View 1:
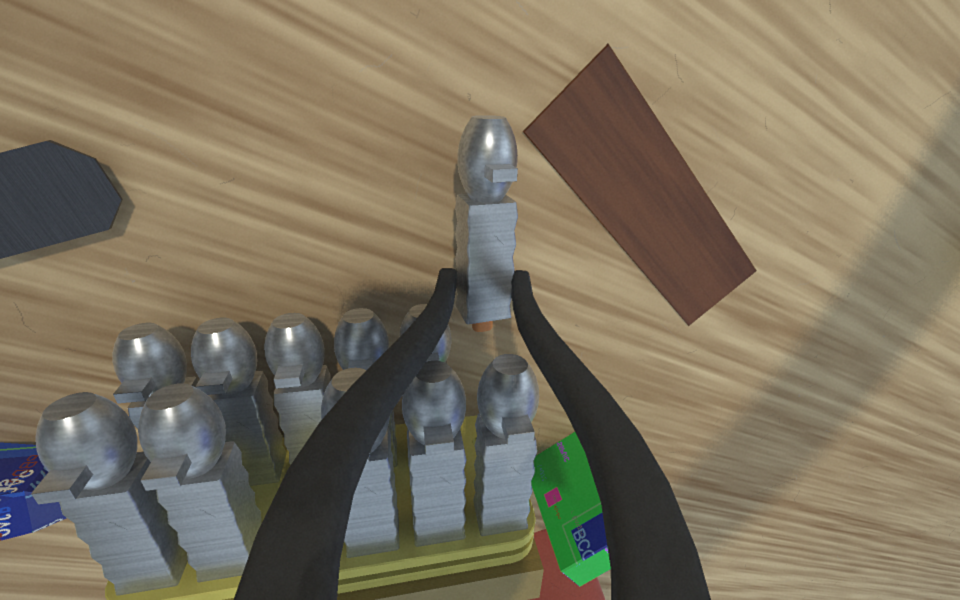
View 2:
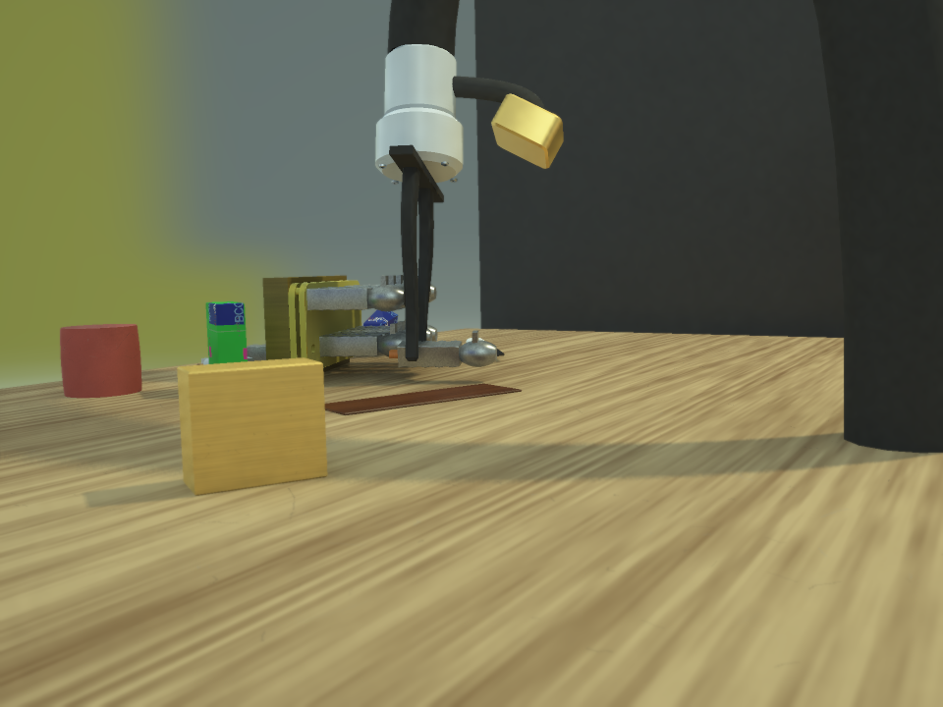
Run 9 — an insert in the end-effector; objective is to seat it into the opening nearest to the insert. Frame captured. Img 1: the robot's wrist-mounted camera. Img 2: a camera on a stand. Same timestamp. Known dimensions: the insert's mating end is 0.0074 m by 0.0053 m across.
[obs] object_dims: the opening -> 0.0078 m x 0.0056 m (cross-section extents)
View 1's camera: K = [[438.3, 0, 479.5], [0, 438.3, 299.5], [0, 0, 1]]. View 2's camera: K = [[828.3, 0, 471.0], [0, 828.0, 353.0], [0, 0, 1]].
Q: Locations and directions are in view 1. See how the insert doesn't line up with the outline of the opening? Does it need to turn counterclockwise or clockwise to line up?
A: clockwise
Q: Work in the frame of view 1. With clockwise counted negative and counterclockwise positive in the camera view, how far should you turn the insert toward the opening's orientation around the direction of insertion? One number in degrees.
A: -8°
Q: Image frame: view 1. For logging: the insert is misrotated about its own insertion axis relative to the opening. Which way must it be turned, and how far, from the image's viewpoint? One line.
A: clockwise 8 degrees
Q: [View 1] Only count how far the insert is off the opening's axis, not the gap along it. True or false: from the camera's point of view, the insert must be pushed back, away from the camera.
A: False
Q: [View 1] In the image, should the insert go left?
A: No
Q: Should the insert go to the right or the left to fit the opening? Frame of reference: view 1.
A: It should go to the right.
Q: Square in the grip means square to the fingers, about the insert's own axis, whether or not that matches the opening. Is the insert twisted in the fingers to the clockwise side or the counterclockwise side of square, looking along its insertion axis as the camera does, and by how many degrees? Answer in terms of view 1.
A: the counterclockwise side, 20 degrees
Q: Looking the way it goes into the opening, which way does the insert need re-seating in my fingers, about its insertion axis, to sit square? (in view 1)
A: Clockwise
